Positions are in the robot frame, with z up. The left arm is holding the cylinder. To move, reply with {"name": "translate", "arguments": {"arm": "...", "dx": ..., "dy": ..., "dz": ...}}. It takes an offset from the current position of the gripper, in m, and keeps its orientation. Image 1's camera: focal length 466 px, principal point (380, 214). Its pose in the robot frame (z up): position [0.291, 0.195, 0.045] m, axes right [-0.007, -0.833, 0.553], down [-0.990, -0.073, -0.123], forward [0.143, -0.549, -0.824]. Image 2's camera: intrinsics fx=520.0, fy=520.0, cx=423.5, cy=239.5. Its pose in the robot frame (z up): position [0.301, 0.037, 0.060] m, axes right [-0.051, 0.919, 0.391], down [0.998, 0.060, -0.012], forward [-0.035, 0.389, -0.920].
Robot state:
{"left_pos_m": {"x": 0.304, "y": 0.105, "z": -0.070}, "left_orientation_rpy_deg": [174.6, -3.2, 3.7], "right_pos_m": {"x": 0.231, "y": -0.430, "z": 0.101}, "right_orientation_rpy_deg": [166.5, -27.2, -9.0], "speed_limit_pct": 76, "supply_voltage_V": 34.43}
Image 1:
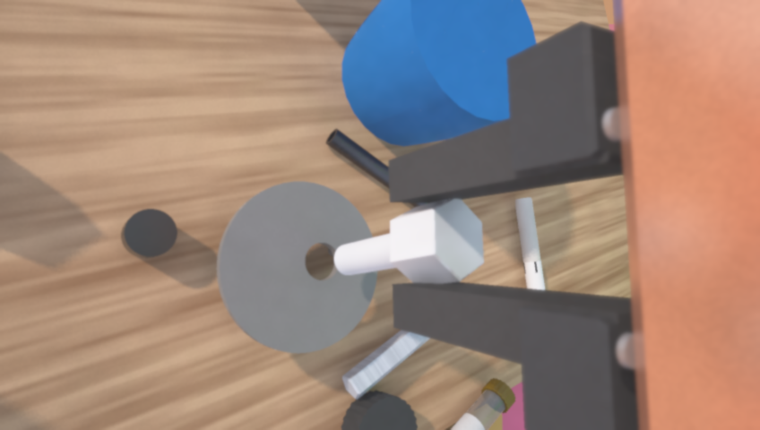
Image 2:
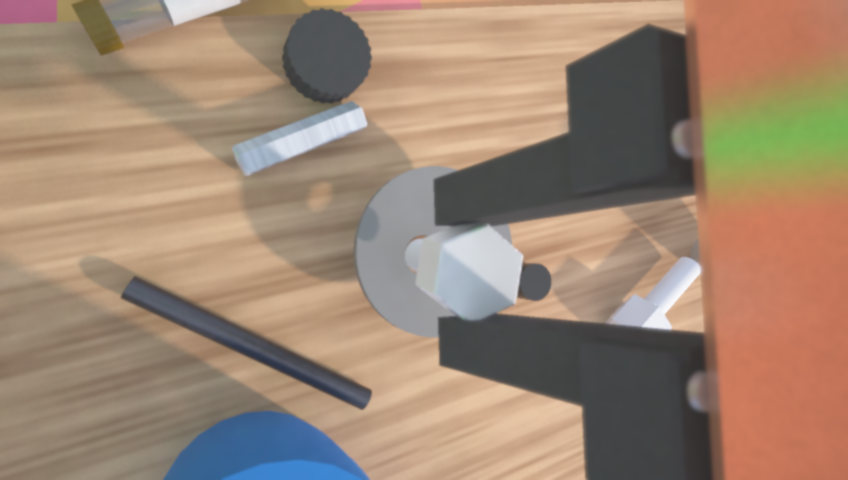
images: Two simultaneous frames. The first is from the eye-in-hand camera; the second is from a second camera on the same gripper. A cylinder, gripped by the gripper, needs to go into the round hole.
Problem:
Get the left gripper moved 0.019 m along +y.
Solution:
{"name": "translate", "arguments": {"arm": "left", "dx": 0.000, "dy": 0.019, "dz": 0.000}}
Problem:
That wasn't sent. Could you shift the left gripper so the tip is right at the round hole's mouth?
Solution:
{"name": "translate", "arguments": {"arm": "left", "dx": 0.000, "dy": 0.005, "dz": -0.010}}
